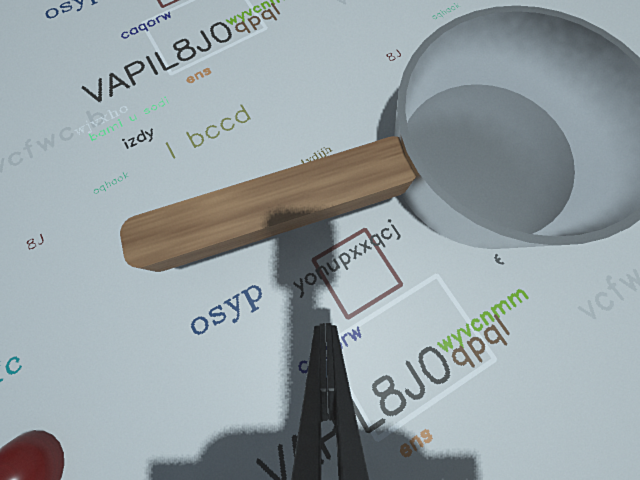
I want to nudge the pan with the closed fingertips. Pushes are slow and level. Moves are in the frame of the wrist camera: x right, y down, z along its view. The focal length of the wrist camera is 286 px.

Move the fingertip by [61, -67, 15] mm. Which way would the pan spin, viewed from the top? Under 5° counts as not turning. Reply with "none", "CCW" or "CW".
none
